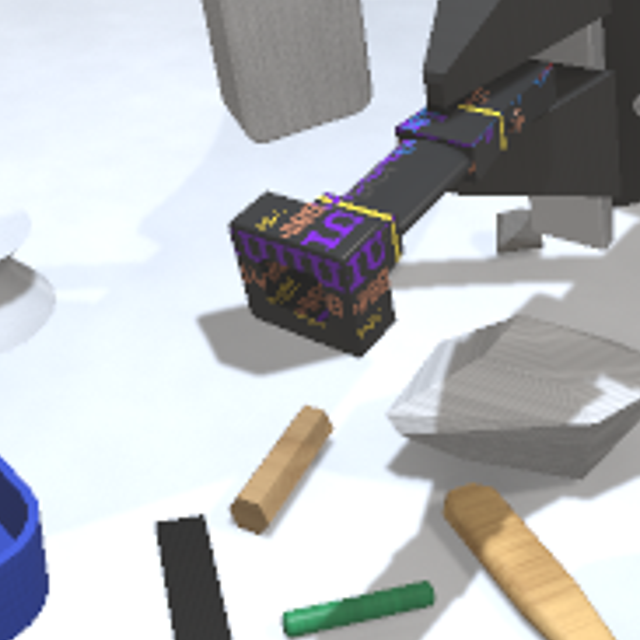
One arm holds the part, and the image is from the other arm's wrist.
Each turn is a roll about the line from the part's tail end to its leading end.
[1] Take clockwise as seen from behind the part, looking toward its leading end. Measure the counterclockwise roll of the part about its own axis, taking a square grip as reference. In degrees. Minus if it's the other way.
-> 0
